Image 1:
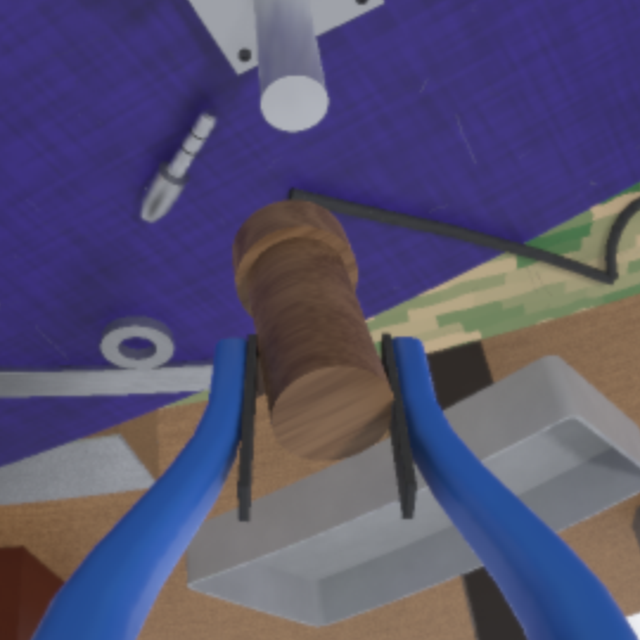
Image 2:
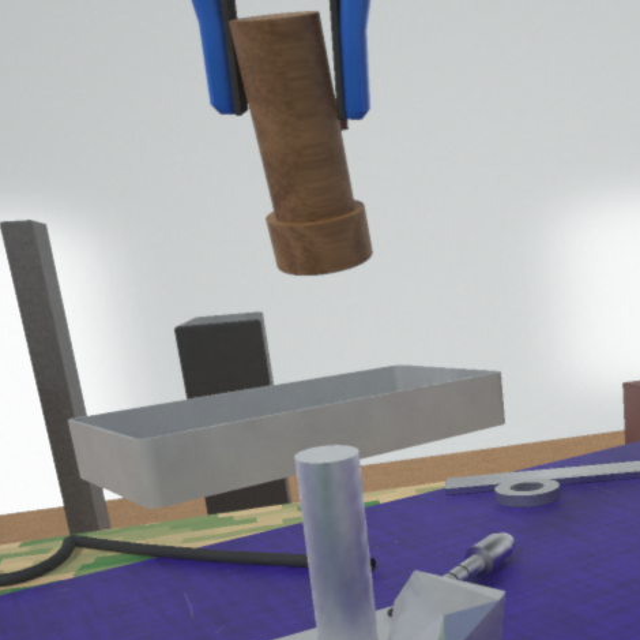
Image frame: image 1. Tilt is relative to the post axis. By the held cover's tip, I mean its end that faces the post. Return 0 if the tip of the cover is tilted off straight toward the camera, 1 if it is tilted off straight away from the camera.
1
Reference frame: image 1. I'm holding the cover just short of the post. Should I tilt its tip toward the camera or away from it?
Toward the camera.
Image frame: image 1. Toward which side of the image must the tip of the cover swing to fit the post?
Right
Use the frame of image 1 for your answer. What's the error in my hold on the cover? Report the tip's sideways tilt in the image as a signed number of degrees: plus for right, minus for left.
-5°
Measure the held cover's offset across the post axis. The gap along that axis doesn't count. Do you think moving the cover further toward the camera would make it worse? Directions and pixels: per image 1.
No
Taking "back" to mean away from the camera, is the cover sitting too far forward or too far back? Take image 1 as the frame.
too far back
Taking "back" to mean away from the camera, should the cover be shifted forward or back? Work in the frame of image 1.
forward
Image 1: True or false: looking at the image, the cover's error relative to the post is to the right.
False
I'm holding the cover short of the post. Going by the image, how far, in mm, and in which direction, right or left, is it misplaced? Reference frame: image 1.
5 mm, left
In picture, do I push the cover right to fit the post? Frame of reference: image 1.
Yes
